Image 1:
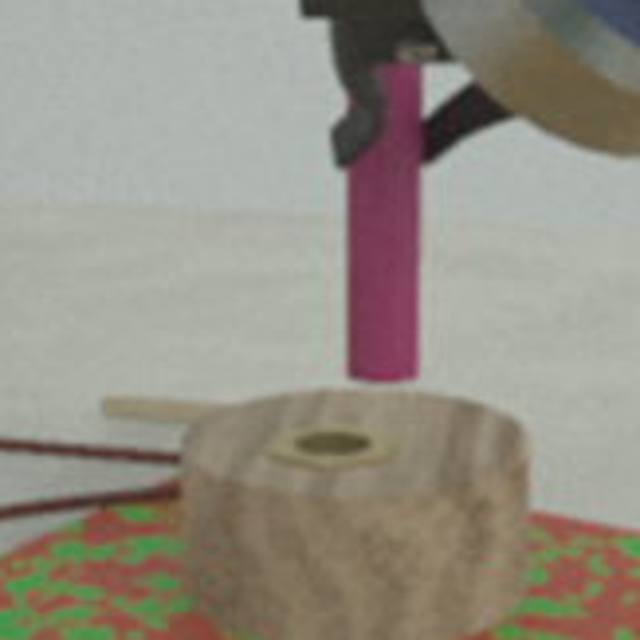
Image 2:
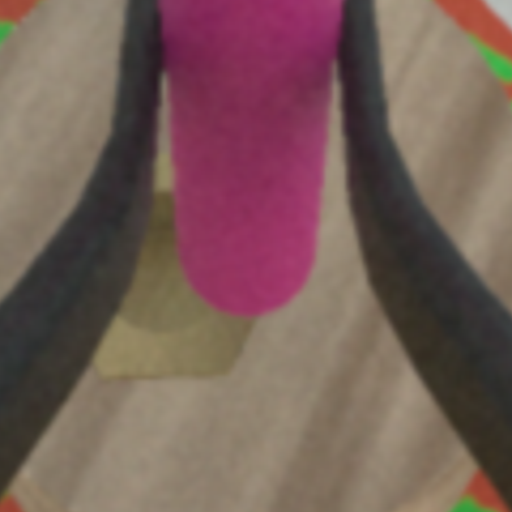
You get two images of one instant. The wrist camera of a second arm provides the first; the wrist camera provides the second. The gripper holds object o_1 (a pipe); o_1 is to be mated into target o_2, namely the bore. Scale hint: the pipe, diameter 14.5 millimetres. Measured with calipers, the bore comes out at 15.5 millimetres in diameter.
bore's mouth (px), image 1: (332, 443)
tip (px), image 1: (382, 375)
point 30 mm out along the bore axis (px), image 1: (331, 294)
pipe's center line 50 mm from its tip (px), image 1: (384, 118)
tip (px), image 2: (247, 242)
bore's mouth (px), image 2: (165, 258)
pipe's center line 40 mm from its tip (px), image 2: (250, 63)
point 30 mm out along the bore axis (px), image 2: (152, 145)
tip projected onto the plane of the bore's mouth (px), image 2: (247, 290)
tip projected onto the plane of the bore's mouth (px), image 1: (382, 443)
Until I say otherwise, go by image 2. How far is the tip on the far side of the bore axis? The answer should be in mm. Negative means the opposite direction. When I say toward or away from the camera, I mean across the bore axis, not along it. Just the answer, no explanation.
-4
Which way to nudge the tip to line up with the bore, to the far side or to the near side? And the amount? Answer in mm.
far side, 4 mm
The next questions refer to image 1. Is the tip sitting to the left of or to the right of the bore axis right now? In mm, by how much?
right, 10 mm
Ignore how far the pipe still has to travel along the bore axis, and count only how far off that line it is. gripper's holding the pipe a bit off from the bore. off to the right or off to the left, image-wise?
to the right
